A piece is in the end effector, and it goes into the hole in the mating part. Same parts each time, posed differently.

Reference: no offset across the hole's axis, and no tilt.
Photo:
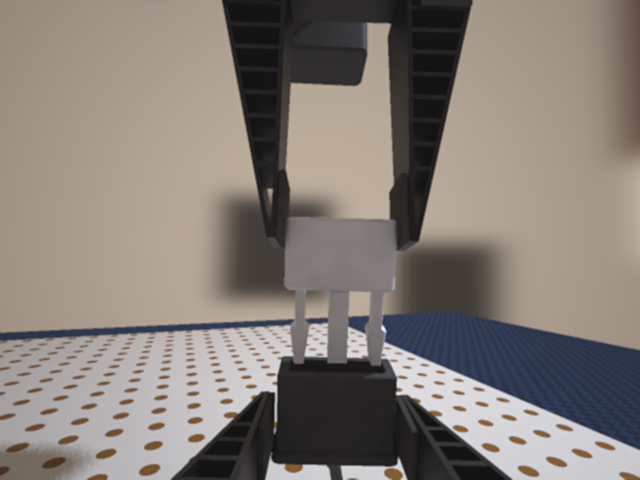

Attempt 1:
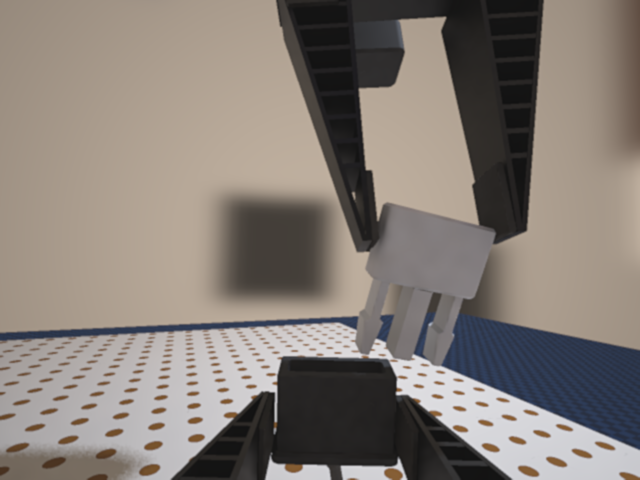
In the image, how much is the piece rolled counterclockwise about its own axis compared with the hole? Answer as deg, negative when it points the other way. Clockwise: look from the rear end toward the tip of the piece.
+9
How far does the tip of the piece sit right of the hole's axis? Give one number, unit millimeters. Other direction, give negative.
+20
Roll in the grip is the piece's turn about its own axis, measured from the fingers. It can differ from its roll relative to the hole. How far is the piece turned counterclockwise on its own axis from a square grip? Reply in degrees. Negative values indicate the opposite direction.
+8
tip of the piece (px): (397, 354)
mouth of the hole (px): (336, 366)
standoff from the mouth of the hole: 5 mm

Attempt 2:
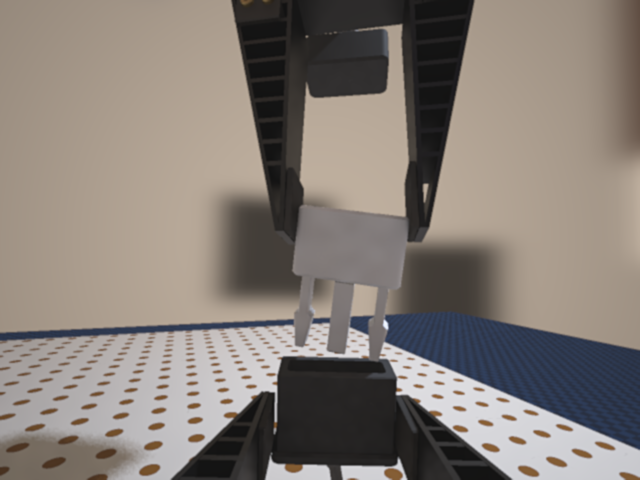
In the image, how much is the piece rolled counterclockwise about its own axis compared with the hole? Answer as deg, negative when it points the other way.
-10
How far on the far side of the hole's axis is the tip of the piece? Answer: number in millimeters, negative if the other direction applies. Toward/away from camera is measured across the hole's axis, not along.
+2
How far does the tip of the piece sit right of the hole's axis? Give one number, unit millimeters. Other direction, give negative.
0
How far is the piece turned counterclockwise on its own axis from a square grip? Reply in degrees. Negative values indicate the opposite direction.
0
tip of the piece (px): (336, 348)
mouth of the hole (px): (336, 366)
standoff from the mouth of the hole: 5 mm

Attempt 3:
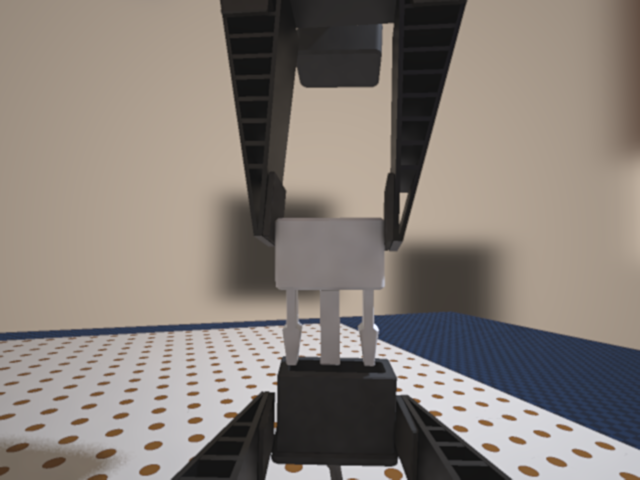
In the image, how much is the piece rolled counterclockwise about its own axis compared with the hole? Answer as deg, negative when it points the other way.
-3
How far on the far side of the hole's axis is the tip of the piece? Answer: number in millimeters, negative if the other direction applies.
-1
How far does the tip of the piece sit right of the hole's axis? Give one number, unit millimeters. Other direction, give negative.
-2
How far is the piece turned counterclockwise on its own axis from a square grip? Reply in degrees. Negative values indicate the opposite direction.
+5
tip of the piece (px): (330, 360)
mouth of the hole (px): (336, 366)
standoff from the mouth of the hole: 2 mm

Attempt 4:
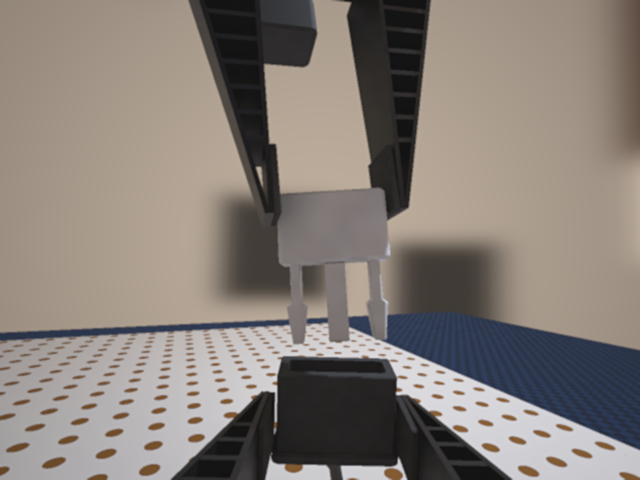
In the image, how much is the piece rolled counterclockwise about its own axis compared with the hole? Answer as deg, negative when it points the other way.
-2
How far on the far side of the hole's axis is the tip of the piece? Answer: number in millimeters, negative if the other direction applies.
-7
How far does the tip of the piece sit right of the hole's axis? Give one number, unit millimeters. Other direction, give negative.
+1
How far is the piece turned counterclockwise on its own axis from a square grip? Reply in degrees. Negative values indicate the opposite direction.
-14
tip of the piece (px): (339, 340)
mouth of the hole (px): (336, 366)
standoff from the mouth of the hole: 12 mm

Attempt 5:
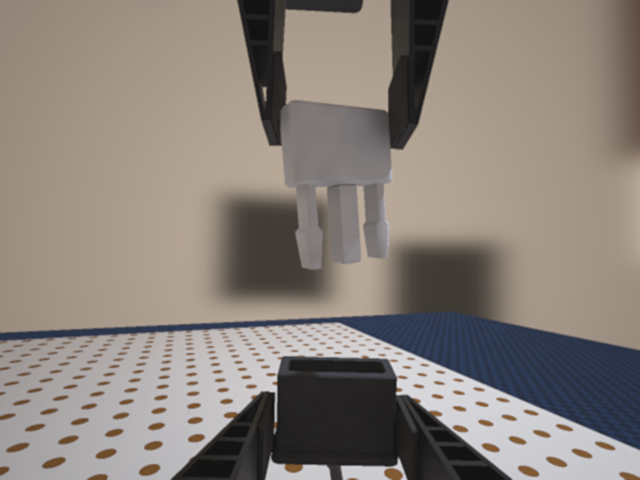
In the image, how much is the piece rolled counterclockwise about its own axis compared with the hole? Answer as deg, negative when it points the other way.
+28
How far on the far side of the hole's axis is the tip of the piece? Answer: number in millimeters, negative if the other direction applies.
-3
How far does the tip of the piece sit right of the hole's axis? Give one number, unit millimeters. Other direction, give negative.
+2
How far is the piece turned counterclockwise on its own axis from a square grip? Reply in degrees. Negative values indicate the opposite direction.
+28
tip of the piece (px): (346, 262)
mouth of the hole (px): (336, 366)
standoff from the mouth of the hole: 36 mm

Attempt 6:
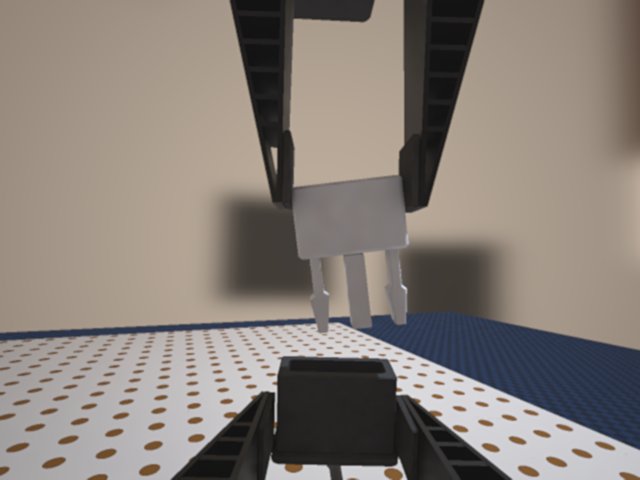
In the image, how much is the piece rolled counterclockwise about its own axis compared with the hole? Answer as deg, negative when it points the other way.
-1
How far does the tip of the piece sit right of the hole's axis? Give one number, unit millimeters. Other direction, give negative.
+8
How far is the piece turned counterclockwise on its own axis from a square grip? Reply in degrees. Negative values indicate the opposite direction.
-1
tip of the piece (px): (361, 325)
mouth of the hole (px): (336, 366)
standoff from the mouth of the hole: 15 mm

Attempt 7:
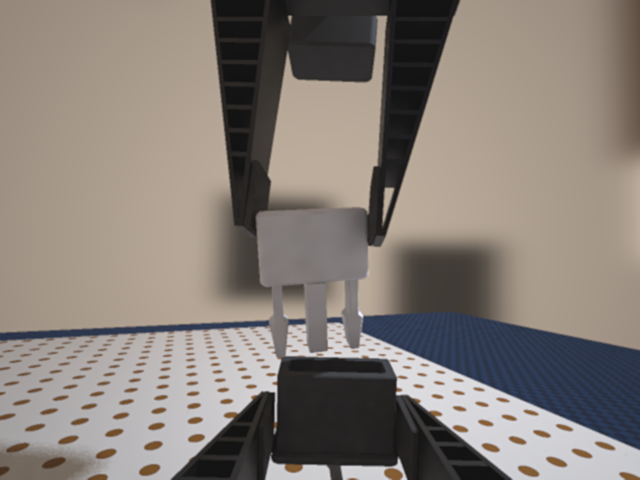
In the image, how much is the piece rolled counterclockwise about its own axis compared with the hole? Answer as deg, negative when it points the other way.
+9
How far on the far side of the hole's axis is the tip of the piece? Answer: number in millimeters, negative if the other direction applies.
+3
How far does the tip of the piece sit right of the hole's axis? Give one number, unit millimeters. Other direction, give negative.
-7
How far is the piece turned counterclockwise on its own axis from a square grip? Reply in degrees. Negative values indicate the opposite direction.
+16
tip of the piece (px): (317, 347)
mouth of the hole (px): (336, 366)
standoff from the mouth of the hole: 5 mm
